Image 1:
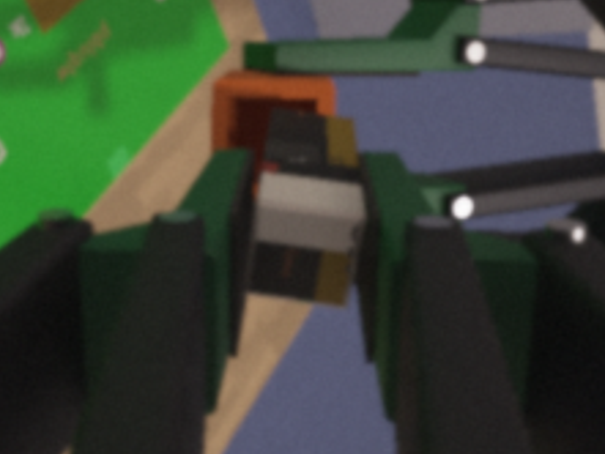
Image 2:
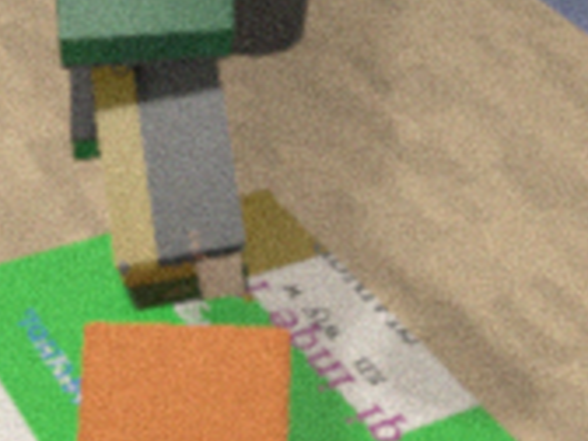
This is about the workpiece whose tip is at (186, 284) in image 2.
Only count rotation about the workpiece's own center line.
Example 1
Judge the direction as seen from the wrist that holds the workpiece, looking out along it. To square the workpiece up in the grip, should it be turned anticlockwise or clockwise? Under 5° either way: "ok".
anticlockwise
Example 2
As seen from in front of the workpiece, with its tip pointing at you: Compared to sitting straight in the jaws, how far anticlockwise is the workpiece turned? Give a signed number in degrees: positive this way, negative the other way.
7
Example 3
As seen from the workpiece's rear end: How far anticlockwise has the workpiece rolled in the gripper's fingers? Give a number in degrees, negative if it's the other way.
-7
